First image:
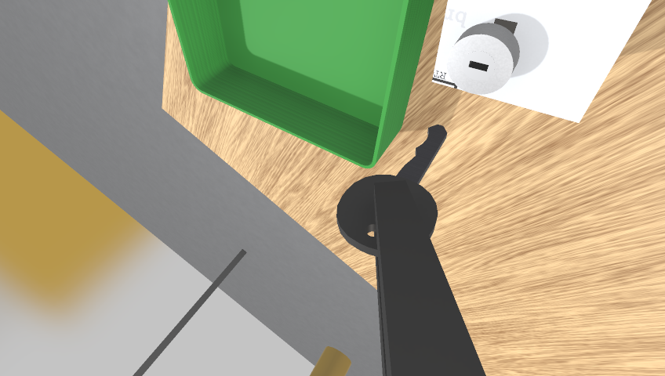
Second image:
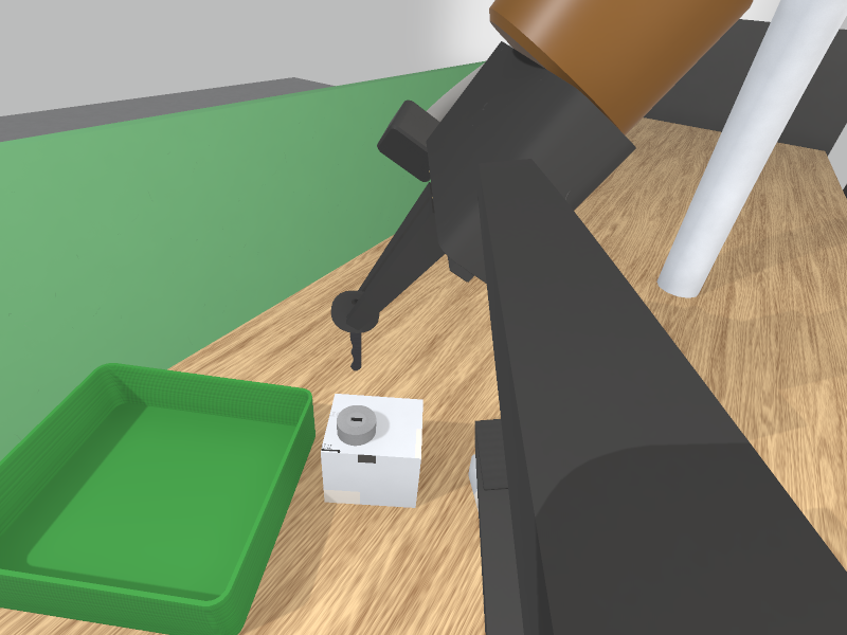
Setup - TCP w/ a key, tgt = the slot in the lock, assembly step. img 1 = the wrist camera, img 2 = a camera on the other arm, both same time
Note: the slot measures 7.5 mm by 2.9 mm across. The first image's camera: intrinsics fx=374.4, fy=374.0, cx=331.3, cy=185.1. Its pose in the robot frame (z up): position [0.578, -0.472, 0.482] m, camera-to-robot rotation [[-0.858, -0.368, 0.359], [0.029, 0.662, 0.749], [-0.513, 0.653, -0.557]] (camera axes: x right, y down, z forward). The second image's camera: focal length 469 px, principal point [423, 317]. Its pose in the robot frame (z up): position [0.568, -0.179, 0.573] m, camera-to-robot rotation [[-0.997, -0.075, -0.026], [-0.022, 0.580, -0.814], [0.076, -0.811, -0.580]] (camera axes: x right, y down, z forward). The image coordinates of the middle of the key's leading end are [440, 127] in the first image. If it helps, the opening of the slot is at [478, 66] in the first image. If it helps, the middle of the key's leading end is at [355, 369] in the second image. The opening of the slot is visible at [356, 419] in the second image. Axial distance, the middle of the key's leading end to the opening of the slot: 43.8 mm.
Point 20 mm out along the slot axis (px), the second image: [356, 397]
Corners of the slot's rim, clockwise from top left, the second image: [351, 417], [362, 418], [361, 421], [350, 420]
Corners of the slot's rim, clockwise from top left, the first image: [470, 60], [488, 65], [486, 71], [468, 66]
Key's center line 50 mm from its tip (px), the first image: [373, 233]

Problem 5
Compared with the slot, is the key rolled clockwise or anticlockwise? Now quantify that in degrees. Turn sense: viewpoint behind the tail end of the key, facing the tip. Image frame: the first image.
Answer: Anticlockwise, 2.9 degrees

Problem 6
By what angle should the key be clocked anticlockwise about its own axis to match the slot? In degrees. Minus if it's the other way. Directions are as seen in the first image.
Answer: -2.9
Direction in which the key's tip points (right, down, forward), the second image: [-0.08, 0.82, 0.57]
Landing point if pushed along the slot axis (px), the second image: [356, 419]
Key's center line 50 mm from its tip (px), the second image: [355, 300]
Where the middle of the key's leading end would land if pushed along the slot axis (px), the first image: [478, 66]
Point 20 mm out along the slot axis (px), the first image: [462, 91]
